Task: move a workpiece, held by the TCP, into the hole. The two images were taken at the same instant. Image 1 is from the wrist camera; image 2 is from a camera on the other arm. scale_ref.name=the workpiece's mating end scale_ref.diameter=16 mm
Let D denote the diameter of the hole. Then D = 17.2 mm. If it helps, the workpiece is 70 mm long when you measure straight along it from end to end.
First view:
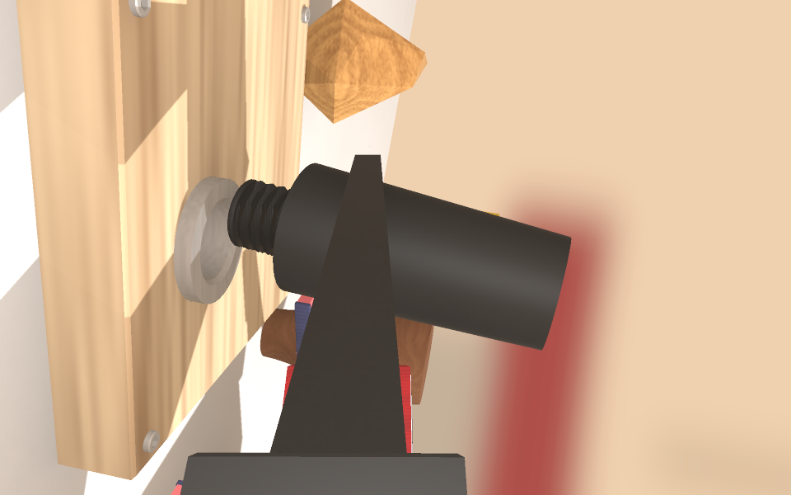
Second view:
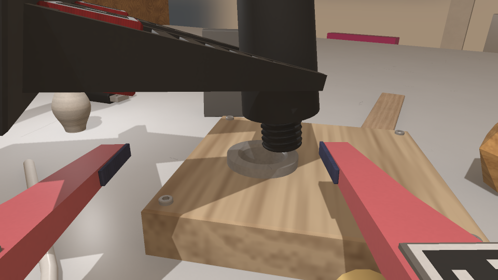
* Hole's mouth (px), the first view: (220, 241)
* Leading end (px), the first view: (244, 212)
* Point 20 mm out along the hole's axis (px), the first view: (308, 256)
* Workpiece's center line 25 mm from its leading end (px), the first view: (347, 239)
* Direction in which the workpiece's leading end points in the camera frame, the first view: [-0.95, -0.25, 0.20]
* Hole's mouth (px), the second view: (262, 153)
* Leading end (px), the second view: (282, 144)
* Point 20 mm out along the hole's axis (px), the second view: (265, 103)
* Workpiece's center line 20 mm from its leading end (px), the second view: (279, 95)
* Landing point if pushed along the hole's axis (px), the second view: (281, 149)
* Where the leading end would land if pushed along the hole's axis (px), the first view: (233, 210)

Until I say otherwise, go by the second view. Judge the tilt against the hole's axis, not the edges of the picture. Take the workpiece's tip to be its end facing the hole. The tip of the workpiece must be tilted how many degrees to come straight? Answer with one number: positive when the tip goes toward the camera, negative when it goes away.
+2.6°

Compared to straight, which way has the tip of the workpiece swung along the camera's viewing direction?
Away from the camera

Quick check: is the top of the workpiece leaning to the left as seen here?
Yes.

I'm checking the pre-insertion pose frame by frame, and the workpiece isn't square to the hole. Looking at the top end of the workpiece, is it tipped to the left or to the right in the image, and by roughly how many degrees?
To the left, about 6.3°

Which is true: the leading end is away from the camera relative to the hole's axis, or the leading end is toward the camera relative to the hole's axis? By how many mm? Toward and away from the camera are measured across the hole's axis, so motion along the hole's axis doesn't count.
Away, 4 mm

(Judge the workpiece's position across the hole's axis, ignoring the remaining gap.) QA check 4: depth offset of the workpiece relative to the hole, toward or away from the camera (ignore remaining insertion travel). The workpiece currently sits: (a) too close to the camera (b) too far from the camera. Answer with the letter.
b

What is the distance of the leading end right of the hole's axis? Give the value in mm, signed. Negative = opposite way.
7

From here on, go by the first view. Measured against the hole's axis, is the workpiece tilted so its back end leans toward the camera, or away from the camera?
Toward

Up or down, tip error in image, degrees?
Up 5.1°

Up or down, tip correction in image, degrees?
Down 5.1°

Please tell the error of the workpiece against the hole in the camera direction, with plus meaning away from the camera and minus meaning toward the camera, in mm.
+5 mm

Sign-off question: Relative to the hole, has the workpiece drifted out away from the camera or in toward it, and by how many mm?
Out away from the camera, 5 mm
